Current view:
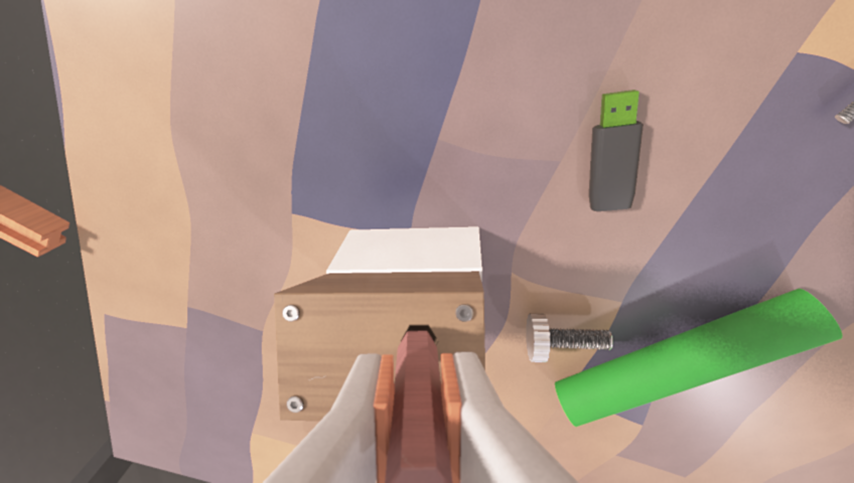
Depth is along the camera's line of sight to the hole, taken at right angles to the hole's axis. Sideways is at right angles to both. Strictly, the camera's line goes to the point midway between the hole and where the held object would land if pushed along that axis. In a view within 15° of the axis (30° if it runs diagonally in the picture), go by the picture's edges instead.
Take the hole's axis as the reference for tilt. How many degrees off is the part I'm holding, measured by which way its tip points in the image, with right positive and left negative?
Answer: -10.4°
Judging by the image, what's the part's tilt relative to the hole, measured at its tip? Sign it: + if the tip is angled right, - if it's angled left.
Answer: -10.4°
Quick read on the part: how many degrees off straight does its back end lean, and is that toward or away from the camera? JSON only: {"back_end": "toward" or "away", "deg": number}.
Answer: {"back_end": "away", "deg": 5.4}
